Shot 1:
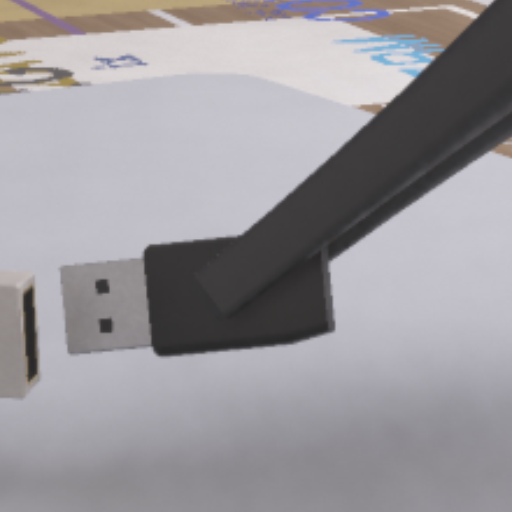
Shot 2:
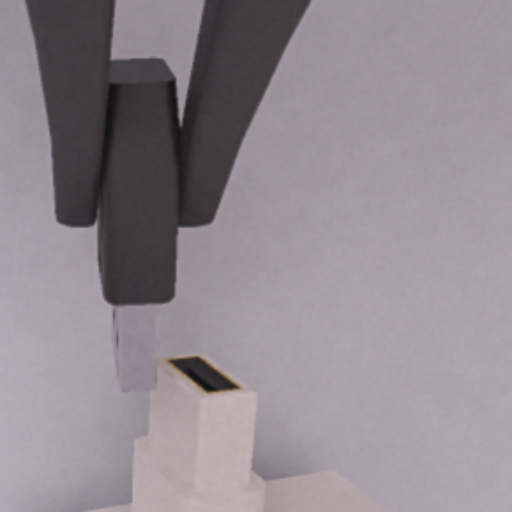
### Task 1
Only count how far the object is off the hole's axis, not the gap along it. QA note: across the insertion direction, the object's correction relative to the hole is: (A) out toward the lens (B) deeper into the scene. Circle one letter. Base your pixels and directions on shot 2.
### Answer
B
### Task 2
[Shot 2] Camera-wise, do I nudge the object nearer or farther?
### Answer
farther
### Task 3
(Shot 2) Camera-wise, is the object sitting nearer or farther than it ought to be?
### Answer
nearer
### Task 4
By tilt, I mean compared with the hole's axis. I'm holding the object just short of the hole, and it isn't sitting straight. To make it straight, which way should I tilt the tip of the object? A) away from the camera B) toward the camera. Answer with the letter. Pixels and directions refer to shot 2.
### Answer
B
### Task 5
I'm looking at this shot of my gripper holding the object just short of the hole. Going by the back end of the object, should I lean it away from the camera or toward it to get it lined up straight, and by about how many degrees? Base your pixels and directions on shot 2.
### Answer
Away from the camera, 8°
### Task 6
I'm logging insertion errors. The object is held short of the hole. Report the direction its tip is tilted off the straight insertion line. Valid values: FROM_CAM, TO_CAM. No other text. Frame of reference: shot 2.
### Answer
FROM_CAM
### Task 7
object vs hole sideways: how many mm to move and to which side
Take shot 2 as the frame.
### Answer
9 mm, right
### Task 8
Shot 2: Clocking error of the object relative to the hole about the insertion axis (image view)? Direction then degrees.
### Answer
CW 17 deg
